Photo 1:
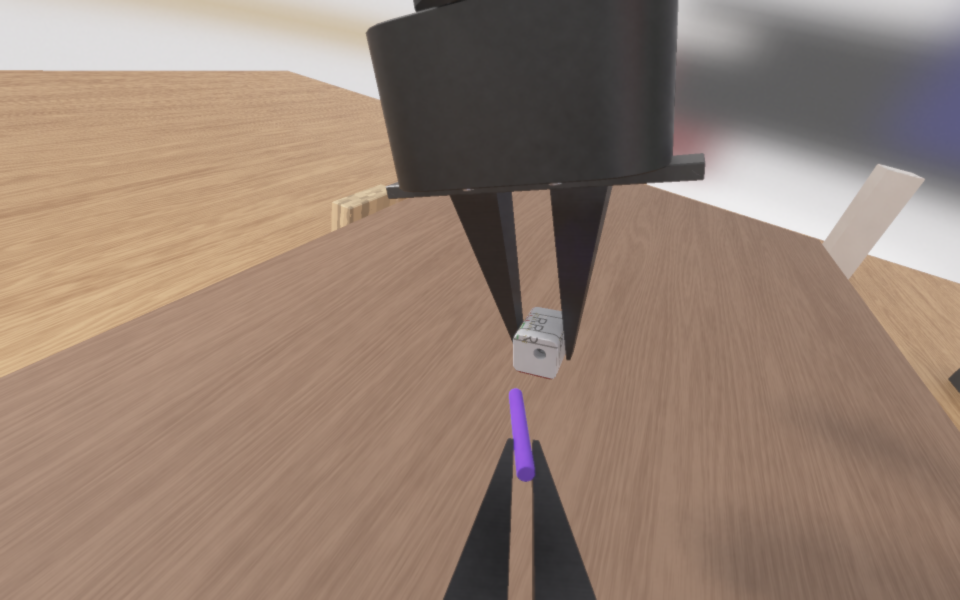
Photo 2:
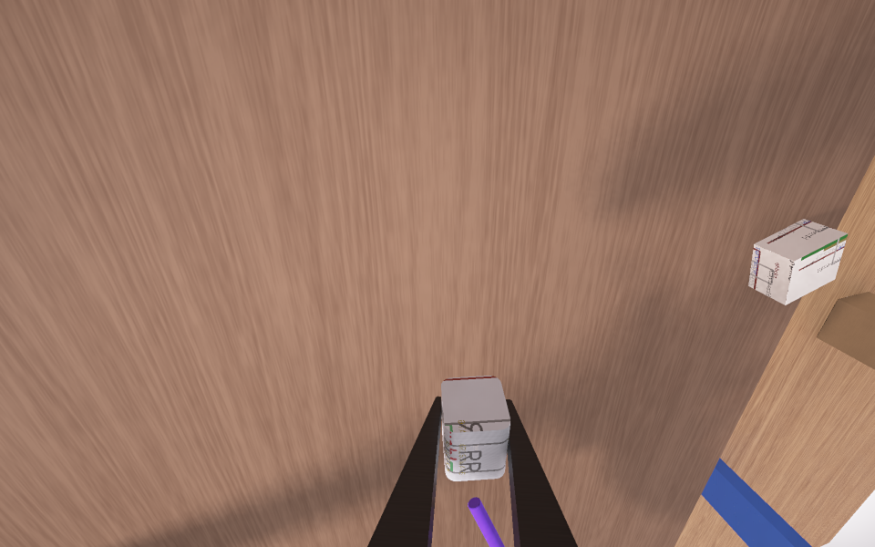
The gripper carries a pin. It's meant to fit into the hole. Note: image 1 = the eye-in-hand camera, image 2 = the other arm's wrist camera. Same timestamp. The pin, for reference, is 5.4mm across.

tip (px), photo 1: (515, 394)
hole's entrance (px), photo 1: (539, 354)
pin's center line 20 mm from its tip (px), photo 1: (519, 420)
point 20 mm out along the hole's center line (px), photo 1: (525, 381)
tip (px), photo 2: (473, 502)
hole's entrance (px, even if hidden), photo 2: (479, 457)
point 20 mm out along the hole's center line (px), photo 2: (477, 488)
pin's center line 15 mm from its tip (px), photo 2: (488, 529)
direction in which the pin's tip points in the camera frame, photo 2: [-0.41, -0.87, -0.27]
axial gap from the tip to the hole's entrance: 29 mm
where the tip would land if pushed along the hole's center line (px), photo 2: (476, 457)
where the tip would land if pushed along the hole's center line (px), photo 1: (536, 353)
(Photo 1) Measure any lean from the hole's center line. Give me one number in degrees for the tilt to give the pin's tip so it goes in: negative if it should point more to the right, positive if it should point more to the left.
-15.4°
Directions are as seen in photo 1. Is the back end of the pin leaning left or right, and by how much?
Right, 15.4°
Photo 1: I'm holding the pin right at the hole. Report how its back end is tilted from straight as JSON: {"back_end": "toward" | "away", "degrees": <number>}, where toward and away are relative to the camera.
{"back_end": "toward", "degrees": 22.2}
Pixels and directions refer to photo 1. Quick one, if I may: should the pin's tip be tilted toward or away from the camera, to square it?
Toward
